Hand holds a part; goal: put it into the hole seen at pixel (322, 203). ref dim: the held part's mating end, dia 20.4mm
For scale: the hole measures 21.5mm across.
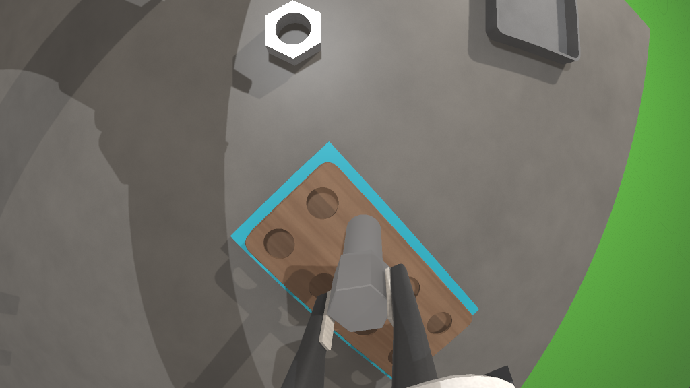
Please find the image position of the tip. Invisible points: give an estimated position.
(363, 228)

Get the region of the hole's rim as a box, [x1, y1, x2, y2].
[306, 187, 338, 219]

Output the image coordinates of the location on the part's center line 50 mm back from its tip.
(361, 277)

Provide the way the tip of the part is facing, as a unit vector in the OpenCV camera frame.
[0.07, -0.38, 0.92]

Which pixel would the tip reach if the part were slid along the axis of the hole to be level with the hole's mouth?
(357, 219)

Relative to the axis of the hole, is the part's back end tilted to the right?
No

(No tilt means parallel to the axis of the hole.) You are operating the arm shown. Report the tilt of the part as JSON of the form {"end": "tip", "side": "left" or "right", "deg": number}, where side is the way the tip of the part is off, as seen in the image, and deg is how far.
{"end": "tip", "side": "right", "deg": 9.4}

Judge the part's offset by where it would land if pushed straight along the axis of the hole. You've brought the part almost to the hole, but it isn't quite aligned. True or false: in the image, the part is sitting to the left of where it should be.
False

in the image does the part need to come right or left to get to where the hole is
left

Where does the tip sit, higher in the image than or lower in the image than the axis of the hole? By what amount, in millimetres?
Lower, 11.3 mm

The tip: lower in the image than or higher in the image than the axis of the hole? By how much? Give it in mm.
Lower, 11.3 mm

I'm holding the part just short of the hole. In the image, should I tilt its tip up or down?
Down

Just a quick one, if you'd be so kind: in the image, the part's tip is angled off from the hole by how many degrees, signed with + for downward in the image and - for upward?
-13.8°
